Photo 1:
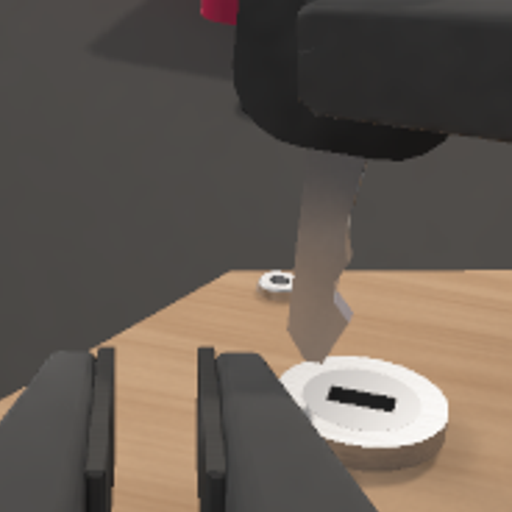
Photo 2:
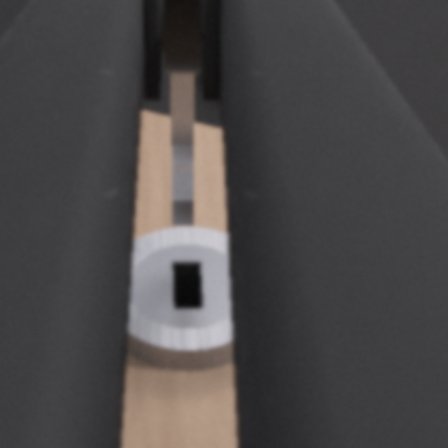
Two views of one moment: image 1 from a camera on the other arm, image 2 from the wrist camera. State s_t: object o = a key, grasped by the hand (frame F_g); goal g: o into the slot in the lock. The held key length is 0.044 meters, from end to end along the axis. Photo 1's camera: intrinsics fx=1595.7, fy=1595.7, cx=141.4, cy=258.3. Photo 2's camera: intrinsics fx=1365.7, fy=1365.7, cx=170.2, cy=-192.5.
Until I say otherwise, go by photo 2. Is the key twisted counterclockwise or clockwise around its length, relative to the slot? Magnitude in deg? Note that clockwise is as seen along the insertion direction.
Clockwise, 2°
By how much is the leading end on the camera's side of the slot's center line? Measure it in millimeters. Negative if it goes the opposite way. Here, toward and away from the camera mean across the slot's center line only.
-5
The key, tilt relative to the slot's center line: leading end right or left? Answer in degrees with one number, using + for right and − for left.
0
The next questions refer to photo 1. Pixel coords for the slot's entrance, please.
(361,399)
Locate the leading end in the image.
(315,357)
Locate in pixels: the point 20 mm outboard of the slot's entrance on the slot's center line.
(387,219)
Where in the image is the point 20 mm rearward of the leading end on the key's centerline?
(338,173)
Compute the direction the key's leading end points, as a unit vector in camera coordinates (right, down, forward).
[-0.06, 0.90, 0.44]
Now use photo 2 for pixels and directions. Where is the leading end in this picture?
(182,220)
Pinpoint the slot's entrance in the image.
(187,285)
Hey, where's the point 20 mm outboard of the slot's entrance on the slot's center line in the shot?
(187,125)
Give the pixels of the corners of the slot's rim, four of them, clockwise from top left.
(171,261), (201,261), (204,309), (173,309)
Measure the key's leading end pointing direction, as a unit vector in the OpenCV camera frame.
[0.00, 0.91, 0.41]
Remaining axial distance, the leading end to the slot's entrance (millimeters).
4 mm
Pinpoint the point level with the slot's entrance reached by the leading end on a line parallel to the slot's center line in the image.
(182,250)
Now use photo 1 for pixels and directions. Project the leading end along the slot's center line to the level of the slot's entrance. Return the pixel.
(311,391)
